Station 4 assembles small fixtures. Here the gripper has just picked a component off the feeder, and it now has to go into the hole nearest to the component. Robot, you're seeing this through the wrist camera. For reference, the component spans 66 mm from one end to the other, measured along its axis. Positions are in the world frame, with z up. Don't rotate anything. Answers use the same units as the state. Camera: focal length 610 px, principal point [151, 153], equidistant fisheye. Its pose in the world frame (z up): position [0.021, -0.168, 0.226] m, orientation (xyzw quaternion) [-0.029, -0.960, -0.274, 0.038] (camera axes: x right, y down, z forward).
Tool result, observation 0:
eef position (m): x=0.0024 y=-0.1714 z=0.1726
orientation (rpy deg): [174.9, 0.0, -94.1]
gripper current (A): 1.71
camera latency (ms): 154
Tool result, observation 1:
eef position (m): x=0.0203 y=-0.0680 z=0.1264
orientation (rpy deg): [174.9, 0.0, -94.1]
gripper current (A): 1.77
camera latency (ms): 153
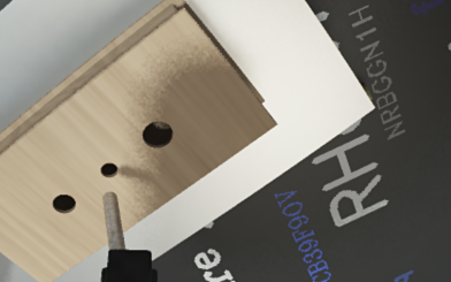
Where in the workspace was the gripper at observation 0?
x=0.0024 y=-0.1714 z=0.1726

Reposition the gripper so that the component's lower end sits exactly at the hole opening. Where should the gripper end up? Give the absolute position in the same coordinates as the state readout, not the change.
x=0.0201 y=-0.0649 z=0.1080
